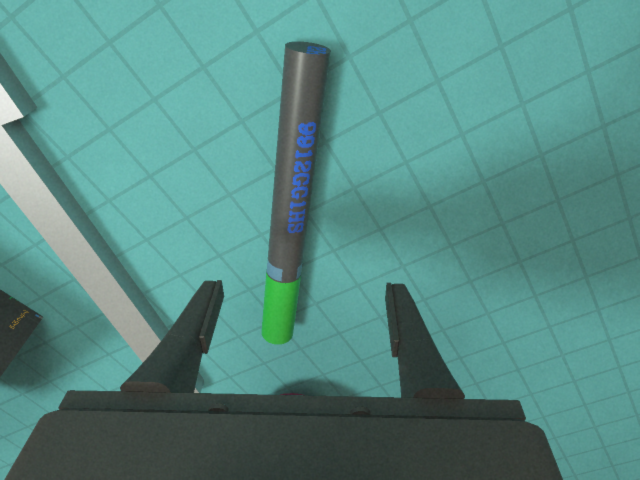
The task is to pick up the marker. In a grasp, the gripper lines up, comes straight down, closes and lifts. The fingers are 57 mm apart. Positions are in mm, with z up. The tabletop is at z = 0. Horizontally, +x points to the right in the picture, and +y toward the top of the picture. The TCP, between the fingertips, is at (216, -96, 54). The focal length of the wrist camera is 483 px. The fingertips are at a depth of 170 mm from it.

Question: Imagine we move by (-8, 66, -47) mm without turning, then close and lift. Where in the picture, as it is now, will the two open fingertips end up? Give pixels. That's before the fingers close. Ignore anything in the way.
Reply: (204, 60) and (365, 60)

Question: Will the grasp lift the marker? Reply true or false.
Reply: true

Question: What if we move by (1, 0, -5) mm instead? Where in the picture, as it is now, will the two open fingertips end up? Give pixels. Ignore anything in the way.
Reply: (229, 278) and (387, 280)

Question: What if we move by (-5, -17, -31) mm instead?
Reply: (231, 272) and (365, 274)

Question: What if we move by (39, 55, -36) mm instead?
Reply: (336, 101) and (502, 102)

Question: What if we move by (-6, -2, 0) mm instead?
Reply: (208, 291) and (369, 293)
